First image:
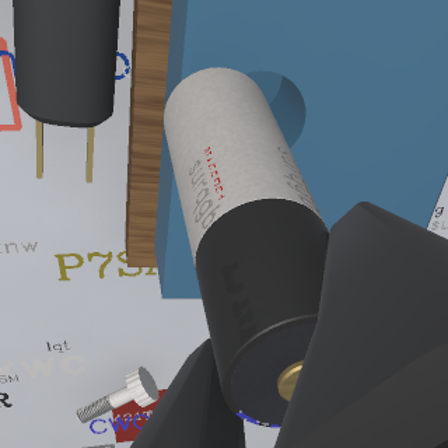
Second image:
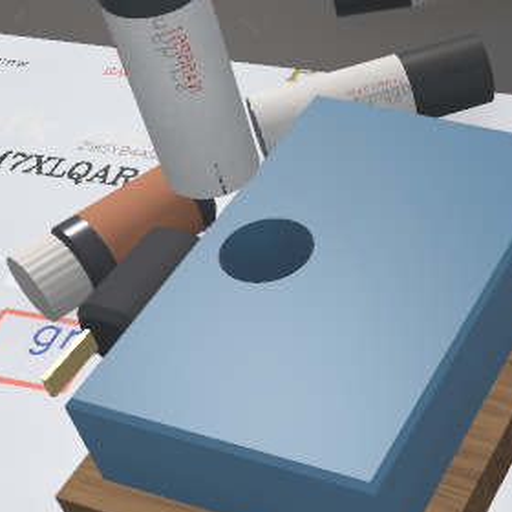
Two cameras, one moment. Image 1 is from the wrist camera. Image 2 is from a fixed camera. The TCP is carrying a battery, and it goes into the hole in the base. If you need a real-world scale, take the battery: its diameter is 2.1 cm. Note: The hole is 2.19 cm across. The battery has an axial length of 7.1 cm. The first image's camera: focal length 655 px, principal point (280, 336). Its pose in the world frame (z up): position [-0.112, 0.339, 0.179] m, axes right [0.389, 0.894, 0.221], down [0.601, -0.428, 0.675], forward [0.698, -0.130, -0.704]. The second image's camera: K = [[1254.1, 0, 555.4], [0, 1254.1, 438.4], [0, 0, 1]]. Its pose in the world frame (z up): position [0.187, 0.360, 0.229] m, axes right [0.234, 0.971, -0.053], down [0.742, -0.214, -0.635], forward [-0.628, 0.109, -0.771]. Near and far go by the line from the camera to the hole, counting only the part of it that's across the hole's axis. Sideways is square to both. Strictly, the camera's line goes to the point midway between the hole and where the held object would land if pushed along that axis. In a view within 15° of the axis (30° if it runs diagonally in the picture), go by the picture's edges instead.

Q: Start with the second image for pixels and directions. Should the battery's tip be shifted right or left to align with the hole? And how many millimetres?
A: 5.8 mm right
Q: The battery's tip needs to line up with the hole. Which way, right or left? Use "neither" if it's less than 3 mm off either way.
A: right
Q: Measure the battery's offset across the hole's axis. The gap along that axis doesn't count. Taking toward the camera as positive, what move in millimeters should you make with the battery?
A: 13.1 mm
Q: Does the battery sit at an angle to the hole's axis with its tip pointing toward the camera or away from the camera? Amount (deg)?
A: 1° away
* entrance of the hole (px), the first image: (259, 119)
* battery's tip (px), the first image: (216, 119)
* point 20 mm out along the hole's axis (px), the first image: (278, 162)
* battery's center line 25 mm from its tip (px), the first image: (239, 186)
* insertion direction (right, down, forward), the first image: [-0.22, -0.68, 0.70]
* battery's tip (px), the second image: (213, 169)
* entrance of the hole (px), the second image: (266, 249)
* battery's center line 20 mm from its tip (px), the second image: (187, 94)
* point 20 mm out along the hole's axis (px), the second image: (245, 180)
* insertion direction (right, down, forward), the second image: [0.05, 0.63, 0.77]
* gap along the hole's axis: 15.4 mm
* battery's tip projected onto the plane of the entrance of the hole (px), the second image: (230, 221)
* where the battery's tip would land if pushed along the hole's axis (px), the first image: (205, 87)
